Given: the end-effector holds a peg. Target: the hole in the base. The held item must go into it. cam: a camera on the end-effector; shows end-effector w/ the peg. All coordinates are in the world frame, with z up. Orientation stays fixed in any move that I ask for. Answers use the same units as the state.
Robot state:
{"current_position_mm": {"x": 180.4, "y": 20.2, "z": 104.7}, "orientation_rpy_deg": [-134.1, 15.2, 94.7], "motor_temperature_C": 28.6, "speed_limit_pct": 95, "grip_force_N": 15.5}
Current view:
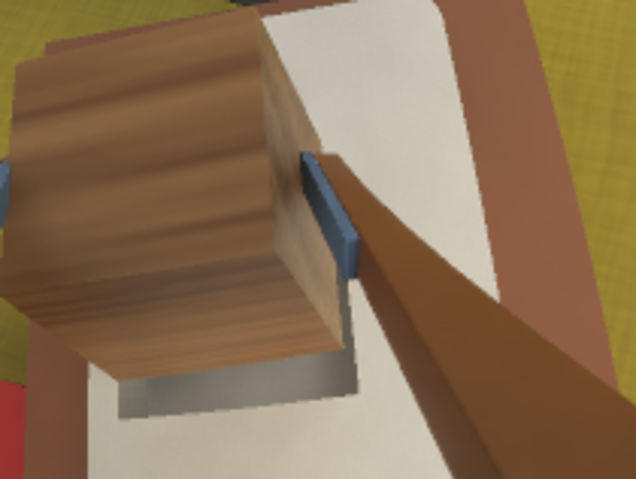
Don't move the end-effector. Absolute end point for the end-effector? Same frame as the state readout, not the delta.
{"x": 180.4, "y": 20.2, "z": 104.7}
